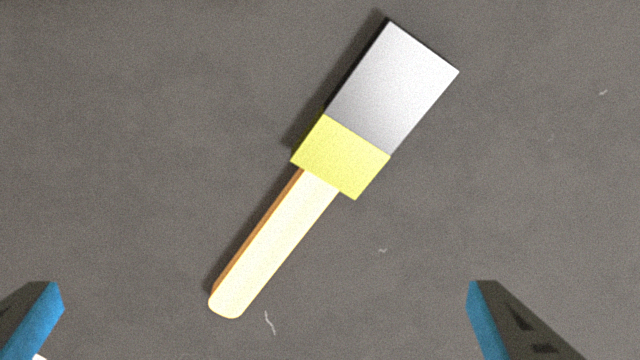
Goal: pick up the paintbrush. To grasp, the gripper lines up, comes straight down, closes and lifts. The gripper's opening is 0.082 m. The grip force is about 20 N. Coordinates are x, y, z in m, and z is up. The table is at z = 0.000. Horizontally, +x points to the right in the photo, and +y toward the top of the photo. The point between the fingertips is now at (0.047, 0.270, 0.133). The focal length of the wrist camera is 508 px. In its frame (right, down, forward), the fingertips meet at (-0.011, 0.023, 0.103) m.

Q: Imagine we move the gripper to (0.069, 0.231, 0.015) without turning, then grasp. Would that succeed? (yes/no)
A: no

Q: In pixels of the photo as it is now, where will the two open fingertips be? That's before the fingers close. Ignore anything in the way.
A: (249, 185) and (434, 185)

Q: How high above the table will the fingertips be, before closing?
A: 0.015 m

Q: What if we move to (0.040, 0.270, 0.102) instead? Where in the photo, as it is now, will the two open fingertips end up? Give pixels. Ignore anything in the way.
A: (88, 214) and (408, 214)

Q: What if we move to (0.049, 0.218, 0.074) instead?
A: (174, 299) and (408, 299)
